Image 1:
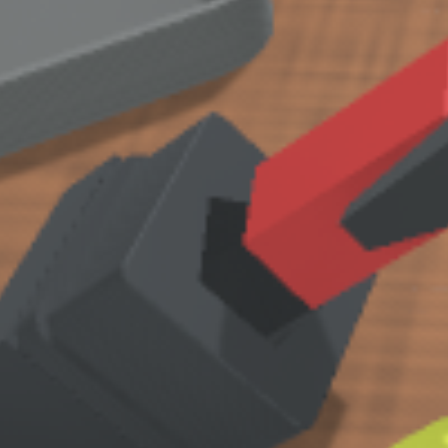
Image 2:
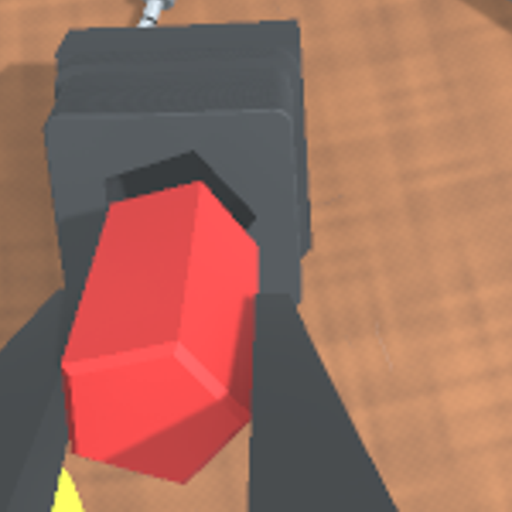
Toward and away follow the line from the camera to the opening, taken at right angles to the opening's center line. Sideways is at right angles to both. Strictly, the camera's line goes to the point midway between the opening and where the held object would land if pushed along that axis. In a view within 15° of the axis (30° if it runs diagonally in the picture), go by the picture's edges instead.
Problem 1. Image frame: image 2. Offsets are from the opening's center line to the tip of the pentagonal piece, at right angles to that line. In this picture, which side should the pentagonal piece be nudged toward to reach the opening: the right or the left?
It should be nudged toward the left.
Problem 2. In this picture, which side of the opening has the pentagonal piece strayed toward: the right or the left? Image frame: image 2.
It has strayed toward the right.
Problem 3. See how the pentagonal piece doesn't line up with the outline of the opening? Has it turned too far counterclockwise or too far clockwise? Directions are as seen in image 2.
clockwise
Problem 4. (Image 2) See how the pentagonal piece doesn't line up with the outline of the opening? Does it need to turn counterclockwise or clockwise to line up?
counterclockwise
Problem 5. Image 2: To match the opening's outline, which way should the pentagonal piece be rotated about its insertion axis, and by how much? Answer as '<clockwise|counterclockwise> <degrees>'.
counterclockwise 3
